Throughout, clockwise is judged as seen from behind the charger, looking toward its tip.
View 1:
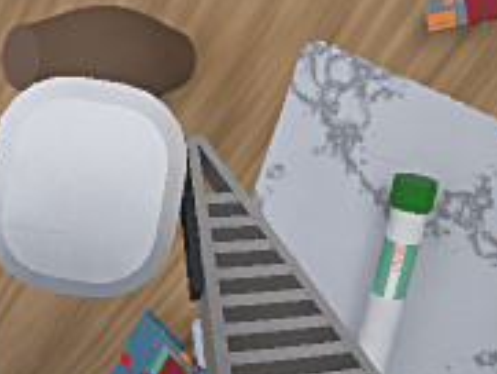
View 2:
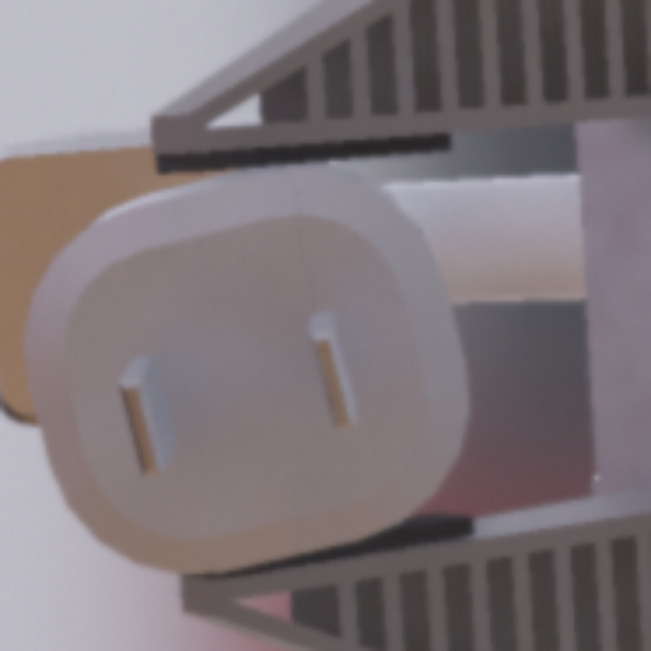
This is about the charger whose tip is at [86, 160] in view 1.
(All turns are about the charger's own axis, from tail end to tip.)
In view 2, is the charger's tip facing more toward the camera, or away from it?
Toward
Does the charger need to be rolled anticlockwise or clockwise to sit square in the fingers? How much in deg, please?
Anticlockwise, 11°
